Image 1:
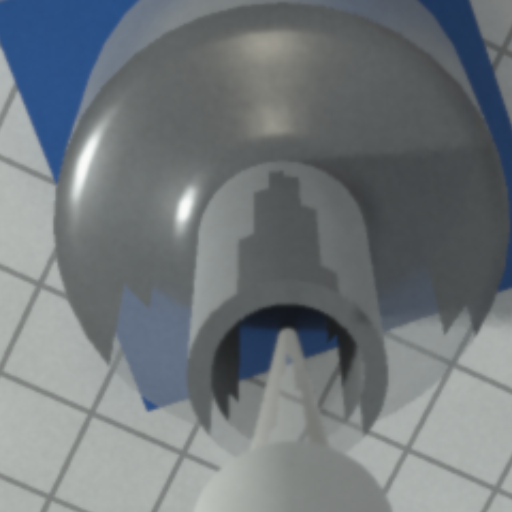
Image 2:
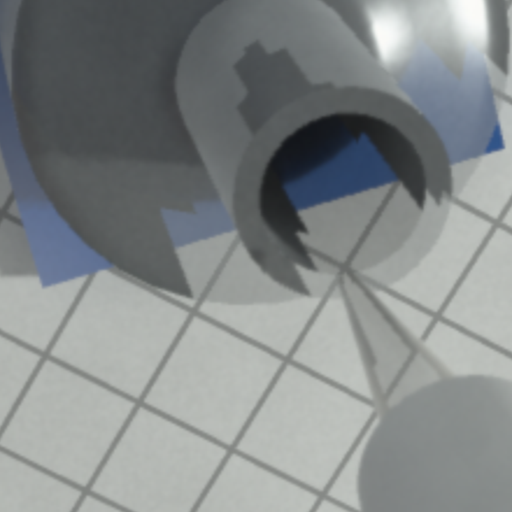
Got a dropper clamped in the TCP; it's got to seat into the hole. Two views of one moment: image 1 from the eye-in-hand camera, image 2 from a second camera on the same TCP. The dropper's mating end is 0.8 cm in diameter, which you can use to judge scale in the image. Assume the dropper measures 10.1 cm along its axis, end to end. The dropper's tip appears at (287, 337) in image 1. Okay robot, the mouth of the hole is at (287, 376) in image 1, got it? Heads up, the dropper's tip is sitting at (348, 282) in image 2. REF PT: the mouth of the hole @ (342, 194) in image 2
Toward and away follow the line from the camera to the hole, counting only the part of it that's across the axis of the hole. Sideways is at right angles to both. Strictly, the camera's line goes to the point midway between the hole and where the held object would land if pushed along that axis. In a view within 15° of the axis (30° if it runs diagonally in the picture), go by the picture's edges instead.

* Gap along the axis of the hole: 5.7 mm
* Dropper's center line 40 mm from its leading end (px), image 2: (462, 472)
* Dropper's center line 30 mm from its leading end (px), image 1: (291, 475)

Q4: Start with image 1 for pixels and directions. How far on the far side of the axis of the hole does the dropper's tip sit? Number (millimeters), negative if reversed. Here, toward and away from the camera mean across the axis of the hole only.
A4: -5.4

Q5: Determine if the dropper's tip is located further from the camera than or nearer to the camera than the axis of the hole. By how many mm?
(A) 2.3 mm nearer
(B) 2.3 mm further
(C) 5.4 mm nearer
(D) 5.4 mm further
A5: C
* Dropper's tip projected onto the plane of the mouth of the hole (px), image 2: (335, 261)
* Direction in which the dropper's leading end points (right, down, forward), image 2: [-0.01, -0.38, 0.92]
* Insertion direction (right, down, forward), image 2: [0.00, -0.38, 0.92]
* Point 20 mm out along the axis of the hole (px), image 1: (290, 463)
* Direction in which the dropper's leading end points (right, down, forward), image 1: [-0.01, -0.30, 0.95]
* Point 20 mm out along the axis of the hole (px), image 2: (390, 268)
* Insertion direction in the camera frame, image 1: [-0.02, -0.30, 0.95]
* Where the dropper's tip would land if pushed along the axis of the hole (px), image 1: (287, 316)
